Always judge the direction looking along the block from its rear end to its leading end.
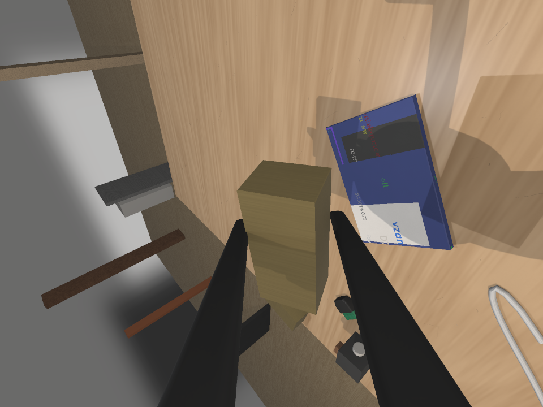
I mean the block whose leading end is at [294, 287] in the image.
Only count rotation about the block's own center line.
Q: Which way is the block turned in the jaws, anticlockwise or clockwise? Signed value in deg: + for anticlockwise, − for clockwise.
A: -23
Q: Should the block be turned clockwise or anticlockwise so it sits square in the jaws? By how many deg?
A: anticlockwise, 23 degrees
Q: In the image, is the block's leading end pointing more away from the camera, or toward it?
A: away
